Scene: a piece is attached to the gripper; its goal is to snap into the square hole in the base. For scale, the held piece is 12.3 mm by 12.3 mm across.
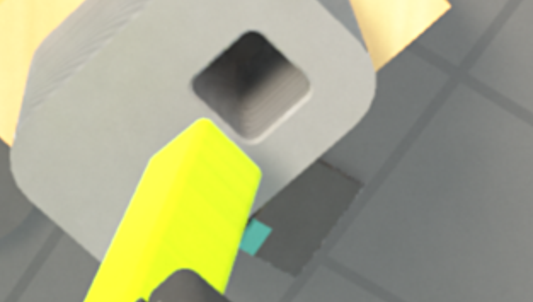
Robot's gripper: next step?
Tilt the piece's tail end 13° right and 2° towards the camera, pivoting on its leading end. Move the piece 7.9 mm right and 6.6 mm towards the camera. Then slide it straight in.
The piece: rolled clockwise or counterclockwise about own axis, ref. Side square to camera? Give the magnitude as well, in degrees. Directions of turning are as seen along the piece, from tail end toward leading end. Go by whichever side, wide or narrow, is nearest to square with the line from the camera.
26° clockwise
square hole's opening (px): (251, 87)
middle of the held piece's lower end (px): (205, 169)
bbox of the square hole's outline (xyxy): [185, 26, 317, 146]
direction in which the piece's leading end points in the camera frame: [0.24, -0.39, 0.89]
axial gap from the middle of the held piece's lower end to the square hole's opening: 12.2 mm
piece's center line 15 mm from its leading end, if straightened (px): (208, 219)
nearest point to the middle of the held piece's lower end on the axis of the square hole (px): (256, 121)
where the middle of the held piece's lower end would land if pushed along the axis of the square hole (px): (202, 132)
